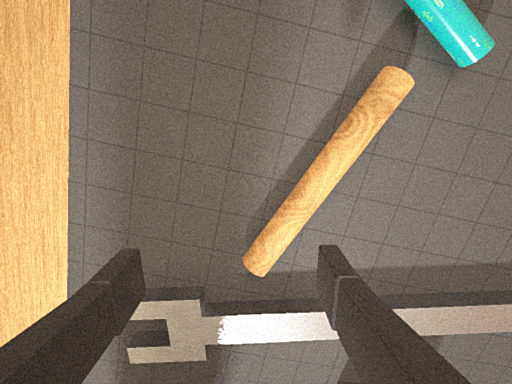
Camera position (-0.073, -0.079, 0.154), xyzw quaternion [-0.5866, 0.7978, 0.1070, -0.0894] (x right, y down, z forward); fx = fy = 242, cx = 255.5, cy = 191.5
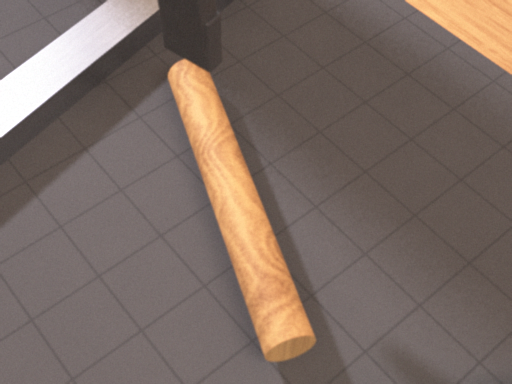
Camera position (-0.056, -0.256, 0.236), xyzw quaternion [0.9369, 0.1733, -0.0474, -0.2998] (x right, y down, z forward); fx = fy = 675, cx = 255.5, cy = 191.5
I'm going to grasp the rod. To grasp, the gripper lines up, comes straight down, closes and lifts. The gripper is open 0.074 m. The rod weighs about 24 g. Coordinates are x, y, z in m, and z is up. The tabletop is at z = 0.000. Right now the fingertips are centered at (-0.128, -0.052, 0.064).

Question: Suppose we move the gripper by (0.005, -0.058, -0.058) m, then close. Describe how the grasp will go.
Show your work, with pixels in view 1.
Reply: Open fingertips: (264, 186) and (379, 184)
Their height above the table: 0.005 m
Way in: clear.
The fingers overlap it by 0.014 m from their tips.
Width at the pads: 0.034 m
Once gripped, the pads press on it head-on.
Weight: about 24 g
Center of mass: (318, 181), 0.005 m horizontally from the middle of where it's gripped
The pads can hold that.
Answer: It's held firmly, and lifts cleanly.
